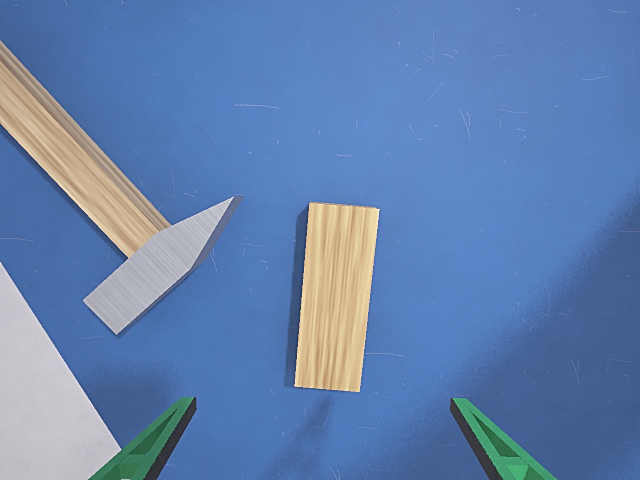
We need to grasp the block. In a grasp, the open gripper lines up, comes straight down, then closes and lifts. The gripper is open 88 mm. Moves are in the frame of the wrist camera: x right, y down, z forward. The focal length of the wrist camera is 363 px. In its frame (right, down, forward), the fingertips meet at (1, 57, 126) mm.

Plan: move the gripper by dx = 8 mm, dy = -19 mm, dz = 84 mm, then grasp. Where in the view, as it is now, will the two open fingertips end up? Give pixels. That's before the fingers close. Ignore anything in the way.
(260, 305) and (412, 306)

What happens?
The fingers miss it, and close on air.
